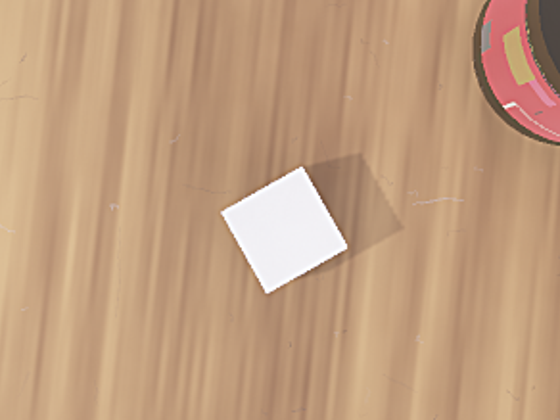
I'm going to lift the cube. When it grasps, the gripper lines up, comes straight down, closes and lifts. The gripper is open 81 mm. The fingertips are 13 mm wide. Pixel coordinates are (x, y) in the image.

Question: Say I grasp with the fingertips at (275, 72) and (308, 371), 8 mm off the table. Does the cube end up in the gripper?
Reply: Yes
